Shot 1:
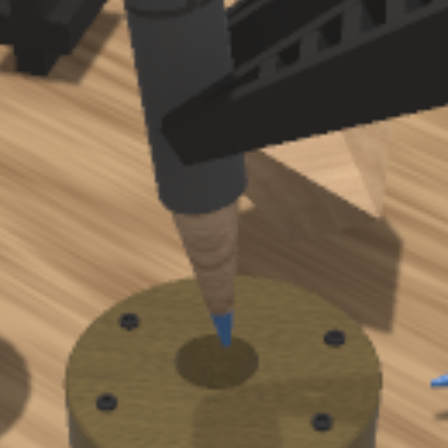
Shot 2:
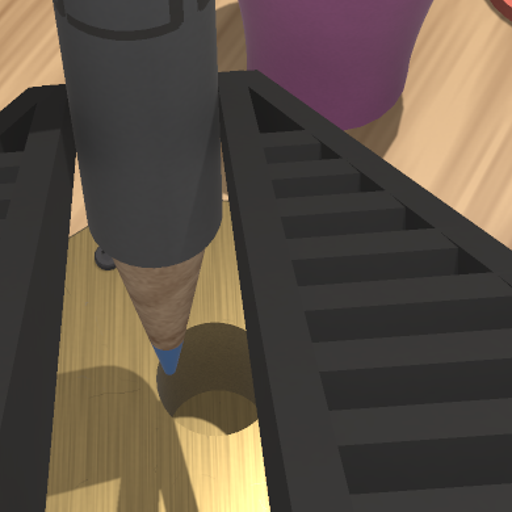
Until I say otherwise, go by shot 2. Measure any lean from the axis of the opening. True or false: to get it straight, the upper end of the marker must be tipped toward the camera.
True
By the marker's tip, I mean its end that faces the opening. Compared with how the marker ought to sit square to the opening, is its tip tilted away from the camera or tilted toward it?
Toward it
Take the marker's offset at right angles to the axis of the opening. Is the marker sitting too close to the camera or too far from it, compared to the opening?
Too close
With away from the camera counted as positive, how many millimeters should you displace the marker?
2.6 mm
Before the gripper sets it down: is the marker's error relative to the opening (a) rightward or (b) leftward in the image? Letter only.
b
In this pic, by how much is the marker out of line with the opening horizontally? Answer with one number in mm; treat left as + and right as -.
+6.7 mm
